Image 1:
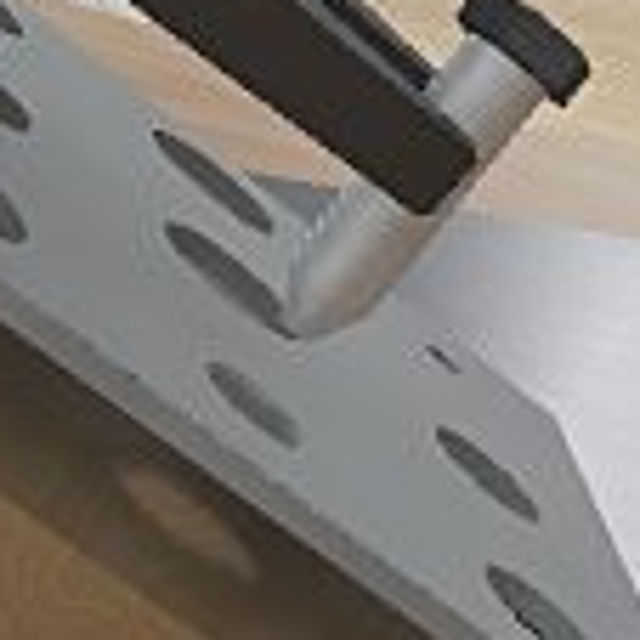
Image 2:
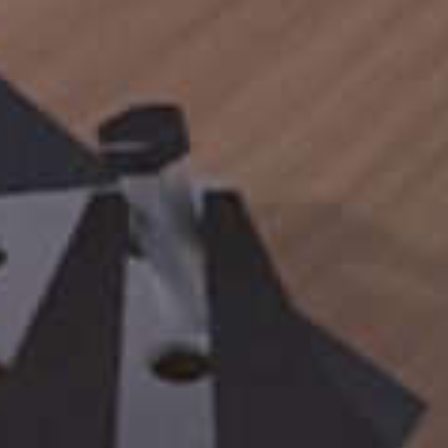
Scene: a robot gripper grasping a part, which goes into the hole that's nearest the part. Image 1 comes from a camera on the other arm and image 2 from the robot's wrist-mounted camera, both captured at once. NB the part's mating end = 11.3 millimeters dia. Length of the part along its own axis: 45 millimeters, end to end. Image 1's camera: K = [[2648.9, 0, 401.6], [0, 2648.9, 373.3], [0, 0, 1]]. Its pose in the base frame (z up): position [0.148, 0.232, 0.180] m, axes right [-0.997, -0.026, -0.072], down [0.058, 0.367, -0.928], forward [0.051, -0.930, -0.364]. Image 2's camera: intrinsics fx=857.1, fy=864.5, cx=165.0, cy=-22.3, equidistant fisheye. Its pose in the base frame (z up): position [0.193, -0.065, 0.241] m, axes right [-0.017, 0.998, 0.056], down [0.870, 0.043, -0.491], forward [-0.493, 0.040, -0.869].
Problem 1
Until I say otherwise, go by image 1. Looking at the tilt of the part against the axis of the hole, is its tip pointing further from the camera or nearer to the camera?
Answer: Nearer

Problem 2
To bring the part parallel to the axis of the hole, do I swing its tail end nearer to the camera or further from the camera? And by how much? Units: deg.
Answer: Nearer, 11 deg

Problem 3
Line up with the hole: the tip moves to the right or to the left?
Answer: Right

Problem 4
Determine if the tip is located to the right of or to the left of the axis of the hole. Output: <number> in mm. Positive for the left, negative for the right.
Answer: +2

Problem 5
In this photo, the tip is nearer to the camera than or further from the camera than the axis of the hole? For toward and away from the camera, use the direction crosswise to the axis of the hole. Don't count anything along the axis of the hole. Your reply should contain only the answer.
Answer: Nearer

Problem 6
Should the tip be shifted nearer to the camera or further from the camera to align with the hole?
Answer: Further
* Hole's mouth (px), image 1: (257, 406)
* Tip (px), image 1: (293, 332)
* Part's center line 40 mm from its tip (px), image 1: (513, 57)
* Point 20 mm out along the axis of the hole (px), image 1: (369, 278)
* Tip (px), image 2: (198, 328)
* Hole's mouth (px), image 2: (183, 358)
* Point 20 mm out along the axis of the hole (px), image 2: (178, 278)
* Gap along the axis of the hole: 10 mm
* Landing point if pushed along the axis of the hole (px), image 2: (200, 367)
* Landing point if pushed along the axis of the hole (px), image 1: (236, 398)
